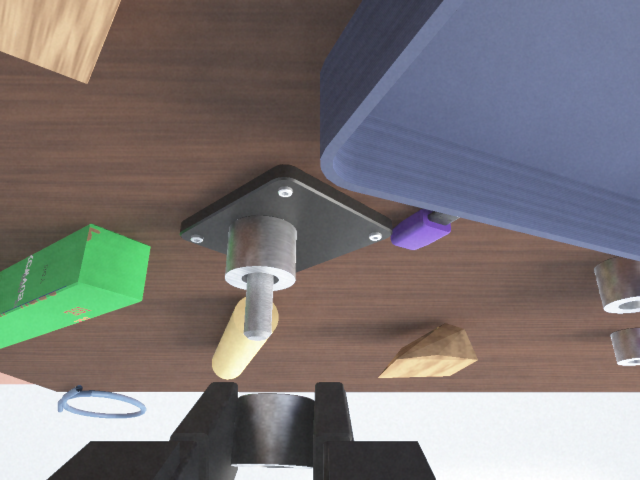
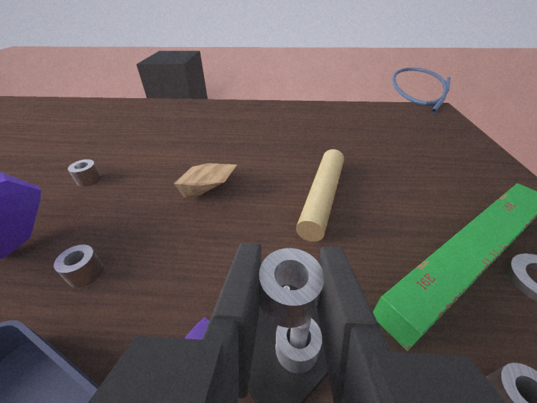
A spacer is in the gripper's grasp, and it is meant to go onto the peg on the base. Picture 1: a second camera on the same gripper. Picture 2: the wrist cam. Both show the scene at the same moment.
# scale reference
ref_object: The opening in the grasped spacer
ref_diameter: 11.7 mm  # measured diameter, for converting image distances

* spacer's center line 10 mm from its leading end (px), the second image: (289, 285)
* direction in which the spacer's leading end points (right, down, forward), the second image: [-0.02, 0.73, 0.68]
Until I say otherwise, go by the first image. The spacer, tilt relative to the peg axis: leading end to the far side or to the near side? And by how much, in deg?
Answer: far side, 1.4 deg
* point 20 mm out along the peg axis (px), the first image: (253, 409)
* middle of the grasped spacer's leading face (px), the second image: (288, 298)
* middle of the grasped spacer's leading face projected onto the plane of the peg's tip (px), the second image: (286, 319)
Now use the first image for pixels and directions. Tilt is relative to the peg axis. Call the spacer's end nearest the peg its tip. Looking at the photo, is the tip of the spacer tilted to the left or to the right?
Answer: To the right.
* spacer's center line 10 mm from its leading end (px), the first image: (274, 438)
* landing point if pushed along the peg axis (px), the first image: (278, 337)
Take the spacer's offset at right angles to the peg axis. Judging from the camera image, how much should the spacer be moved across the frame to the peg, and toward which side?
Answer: 6.4 mm toward the left
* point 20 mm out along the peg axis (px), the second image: (305, 293)
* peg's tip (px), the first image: (257, 338)
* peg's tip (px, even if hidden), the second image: (301, 317)
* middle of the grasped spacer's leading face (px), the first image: (276, 400)
